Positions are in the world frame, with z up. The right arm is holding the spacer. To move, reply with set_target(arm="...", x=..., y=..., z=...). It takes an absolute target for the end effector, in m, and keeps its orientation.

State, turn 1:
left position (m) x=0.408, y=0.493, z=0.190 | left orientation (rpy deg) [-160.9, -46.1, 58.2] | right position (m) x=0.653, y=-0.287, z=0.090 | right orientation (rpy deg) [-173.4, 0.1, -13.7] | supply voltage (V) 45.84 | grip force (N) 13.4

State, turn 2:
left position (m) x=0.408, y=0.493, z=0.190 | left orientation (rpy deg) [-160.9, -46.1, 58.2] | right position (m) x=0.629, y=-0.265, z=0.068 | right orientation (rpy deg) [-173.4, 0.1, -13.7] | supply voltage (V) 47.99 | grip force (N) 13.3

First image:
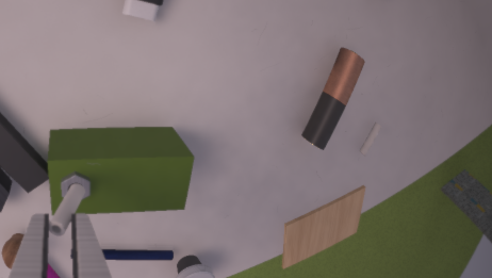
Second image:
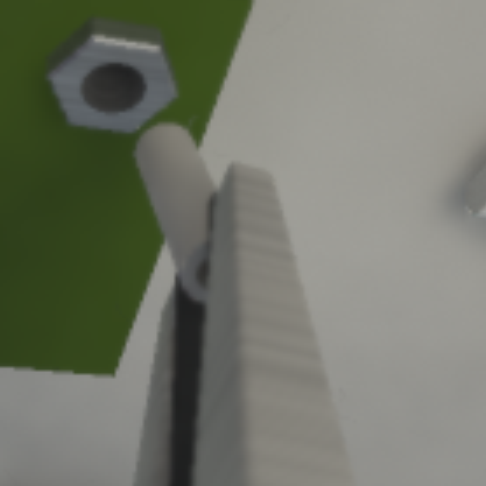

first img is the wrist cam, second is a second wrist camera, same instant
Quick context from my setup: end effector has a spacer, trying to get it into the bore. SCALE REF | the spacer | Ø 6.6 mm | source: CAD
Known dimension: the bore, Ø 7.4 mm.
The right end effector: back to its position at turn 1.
set_target(arm="right", x=0.653, y=-0.287, z=0.090)
